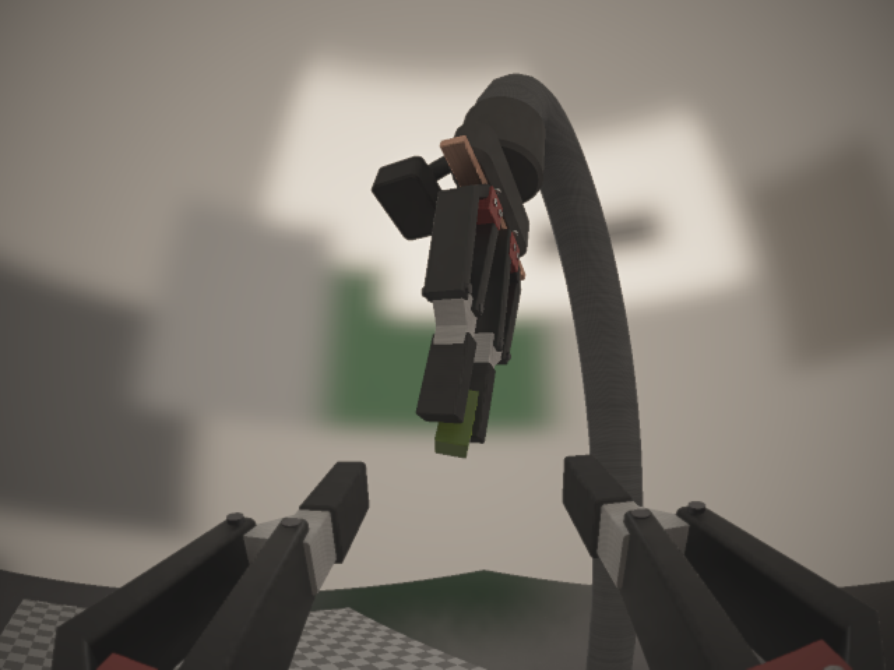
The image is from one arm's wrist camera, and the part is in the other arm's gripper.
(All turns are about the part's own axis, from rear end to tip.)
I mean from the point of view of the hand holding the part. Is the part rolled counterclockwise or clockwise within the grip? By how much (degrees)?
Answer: 22° counterclockwise
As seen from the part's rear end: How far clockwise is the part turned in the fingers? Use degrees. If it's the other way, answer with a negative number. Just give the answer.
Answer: -22
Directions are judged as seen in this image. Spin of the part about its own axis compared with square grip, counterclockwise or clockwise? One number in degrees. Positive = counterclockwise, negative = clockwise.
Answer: -22
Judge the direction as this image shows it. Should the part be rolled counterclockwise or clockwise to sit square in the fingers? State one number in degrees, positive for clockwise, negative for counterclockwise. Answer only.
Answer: -22
